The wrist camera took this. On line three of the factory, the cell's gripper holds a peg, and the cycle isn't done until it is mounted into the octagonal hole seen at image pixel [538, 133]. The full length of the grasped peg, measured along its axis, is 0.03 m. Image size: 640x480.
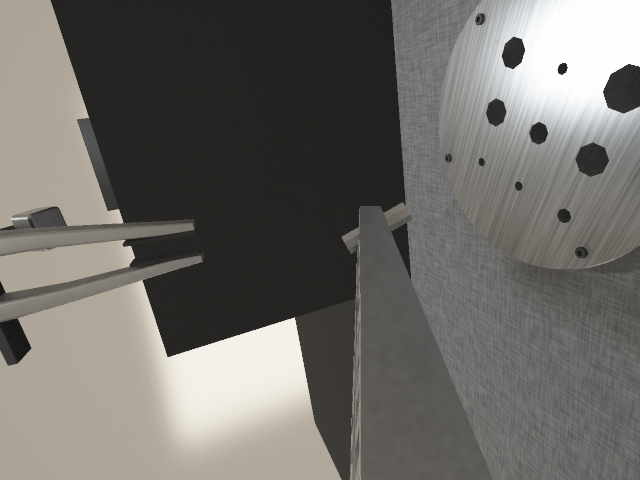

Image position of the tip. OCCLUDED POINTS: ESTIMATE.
x=407, y=210
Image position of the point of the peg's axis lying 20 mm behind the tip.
x=366, y=233
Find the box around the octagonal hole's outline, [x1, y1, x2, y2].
[529, 122, 547, 144]
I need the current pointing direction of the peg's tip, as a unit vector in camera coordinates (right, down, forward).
[0.87, -0.49, -0.07]
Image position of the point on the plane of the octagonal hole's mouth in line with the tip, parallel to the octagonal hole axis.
x=542, y=177
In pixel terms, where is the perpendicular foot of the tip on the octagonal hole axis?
x=399, y=161
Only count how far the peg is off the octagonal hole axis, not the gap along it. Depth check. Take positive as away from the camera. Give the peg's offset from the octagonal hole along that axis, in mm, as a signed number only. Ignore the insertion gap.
+2
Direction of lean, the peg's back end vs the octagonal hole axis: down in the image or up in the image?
Down
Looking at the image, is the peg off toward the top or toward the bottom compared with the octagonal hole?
It's off toward the bottom of the image.
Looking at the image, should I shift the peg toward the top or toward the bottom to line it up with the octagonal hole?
Shift it toward the top of the image.
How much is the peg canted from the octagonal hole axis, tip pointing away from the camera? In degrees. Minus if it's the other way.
-20
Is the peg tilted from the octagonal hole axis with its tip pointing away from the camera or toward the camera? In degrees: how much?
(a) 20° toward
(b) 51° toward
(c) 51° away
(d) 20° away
a
